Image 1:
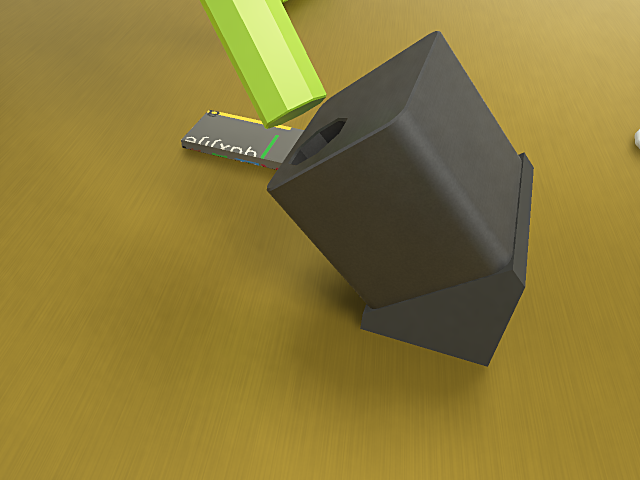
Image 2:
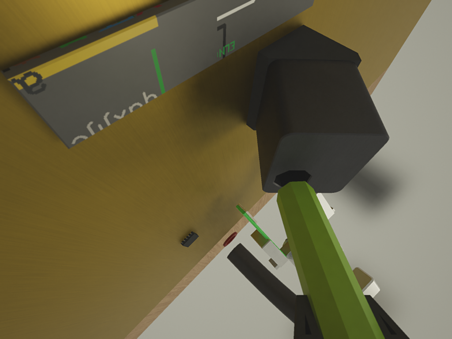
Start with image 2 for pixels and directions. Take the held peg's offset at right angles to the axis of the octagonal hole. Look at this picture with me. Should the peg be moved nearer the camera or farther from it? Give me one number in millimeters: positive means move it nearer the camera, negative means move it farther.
-2.0 mm
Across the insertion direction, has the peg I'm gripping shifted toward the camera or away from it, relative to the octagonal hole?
It has shifted toward the camera.
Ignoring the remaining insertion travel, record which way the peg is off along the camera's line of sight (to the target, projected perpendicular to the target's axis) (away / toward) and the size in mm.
Toward, 2.0 mm
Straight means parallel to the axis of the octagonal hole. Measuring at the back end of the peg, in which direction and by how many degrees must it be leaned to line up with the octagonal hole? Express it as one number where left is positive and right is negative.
+8°
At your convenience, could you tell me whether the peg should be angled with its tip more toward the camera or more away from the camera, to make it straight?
Toward
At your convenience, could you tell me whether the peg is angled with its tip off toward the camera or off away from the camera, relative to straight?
Away
